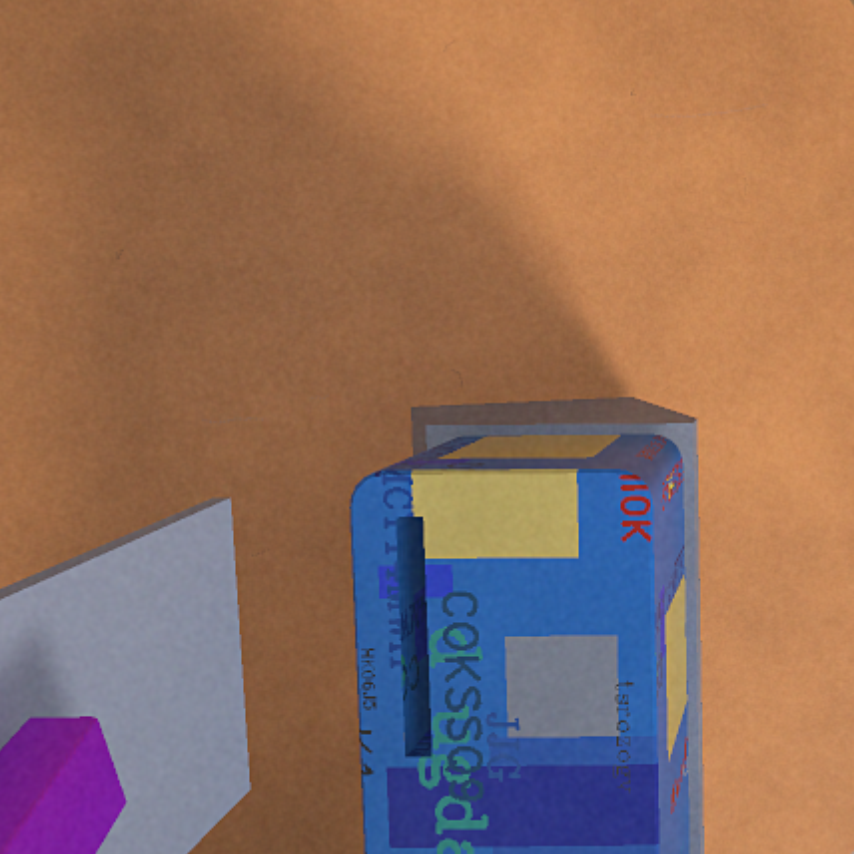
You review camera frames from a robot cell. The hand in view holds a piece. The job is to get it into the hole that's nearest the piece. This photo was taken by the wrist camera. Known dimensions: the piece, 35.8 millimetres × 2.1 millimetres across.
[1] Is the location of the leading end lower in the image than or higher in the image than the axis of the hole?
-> higher
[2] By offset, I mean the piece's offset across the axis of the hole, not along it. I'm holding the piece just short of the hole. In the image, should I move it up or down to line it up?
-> down
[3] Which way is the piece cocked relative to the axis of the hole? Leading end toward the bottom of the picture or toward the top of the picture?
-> up
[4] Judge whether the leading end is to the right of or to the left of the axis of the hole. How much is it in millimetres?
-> left, 7.4 mm
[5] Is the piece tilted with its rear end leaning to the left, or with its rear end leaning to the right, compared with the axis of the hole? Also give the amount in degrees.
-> right, 2°
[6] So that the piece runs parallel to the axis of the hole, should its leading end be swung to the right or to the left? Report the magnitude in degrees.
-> right, 2°
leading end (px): (232, 645)
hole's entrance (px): (414, 638)
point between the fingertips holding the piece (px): (27, 762)
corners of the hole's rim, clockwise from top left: (395, 517), (423, 517), (432, 756), (405, 757)
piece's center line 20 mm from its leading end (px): (137, 713)
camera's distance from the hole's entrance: 19.0 cm
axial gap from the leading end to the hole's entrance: 39.5 mm
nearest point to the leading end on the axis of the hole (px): (298, 739)
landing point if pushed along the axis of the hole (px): (363, 564)
